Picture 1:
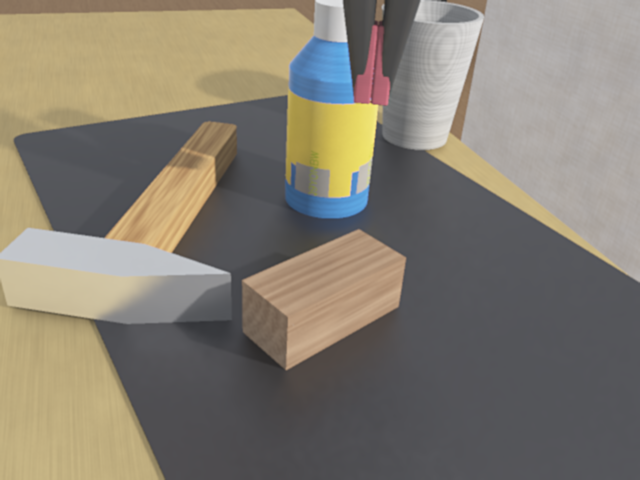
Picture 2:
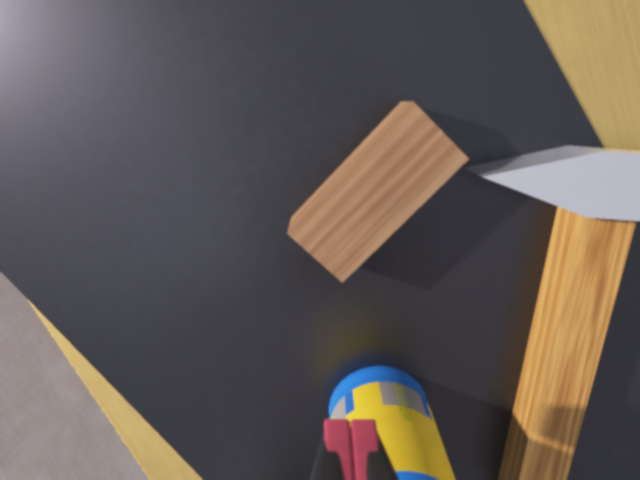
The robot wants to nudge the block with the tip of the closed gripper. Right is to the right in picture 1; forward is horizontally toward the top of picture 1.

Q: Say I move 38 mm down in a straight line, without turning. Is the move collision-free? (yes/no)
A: yes
